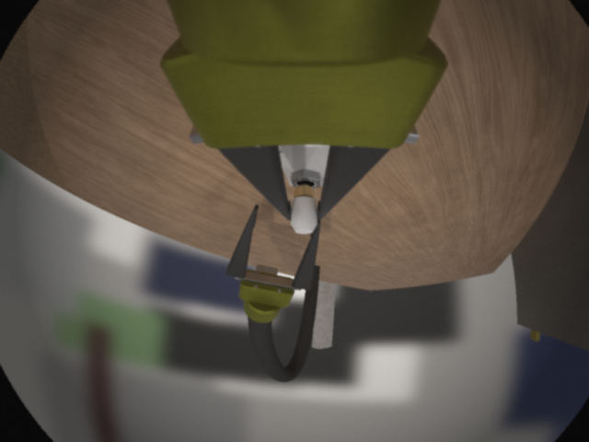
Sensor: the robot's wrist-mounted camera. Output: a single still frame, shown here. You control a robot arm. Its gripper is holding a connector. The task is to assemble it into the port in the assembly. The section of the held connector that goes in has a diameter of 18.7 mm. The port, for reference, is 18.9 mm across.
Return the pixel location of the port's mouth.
x=305, y=183
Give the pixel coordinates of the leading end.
x=304, y=187
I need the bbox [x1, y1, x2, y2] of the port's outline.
[296, 179, 315, 187]
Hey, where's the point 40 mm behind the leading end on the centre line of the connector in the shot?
x=304, y=229
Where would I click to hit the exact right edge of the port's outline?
x=315, y=184
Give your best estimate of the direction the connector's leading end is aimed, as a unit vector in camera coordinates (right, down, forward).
[0.00, -0.94, 0.34]
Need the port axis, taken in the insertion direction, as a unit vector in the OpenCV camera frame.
[0.06, -0.96, 0.27]
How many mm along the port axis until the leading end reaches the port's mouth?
9 mm
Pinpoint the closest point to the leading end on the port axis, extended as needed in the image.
x=305, y=192
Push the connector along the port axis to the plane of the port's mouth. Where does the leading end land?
x=304, y=179
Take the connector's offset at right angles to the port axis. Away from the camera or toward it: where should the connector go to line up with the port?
Away from it
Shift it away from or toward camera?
Away
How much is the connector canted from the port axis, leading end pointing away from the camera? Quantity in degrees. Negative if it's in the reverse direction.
3.9
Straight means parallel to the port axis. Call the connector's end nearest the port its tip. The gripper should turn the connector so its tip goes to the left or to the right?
So the tip goes to the right.
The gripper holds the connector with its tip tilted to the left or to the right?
The tip is tilted to the left.
